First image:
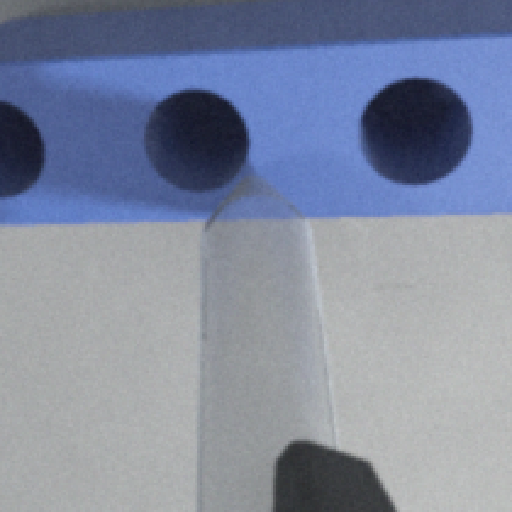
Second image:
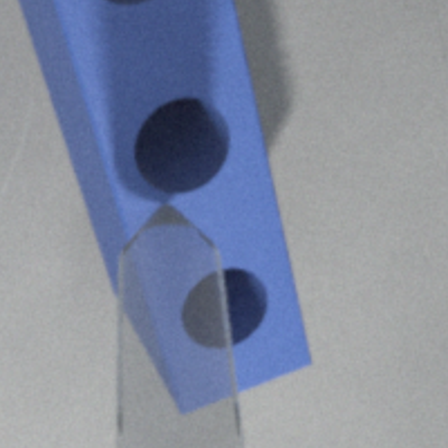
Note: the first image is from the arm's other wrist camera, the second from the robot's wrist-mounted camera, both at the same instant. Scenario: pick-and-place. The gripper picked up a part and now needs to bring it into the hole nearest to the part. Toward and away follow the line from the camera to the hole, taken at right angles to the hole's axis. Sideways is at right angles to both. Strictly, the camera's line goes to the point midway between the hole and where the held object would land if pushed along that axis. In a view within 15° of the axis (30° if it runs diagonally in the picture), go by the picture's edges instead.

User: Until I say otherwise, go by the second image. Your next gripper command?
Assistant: Tilt the part's tail end 15° right and 12° up in the image, pivoting on its leading end. Move the part 0.46 cm right and 1.38 cm up in the image. Then slide it straight in.

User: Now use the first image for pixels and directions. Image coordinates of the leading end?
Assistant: (253, 184)

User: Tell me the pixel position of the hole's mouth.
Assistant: (196, 141)

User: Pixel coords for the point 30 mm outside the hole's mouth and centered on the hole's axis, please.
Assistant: (168, 184)

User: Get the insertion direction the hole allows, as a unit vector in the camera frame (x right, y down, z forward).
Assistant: [0.19, -0.35, 0.92]

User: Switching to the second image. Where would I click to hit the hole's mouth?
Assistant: (182, 146)

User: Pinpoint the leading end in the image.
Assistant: (166, 214)

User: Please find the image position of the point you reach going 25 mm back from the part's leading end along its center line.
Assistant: (170, 284)

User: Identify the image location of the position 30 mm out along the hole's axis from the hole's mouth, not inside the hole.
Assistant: (231, 195)

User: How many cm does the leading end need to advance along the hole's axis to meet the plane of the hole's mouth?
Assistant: 0.45 cm

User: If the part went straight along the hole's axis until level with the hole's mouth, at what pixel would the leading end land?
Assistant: (160, 206)

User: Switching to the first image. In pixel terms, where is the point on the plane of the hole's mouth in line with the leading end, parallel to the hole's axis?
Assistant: (255, 178)
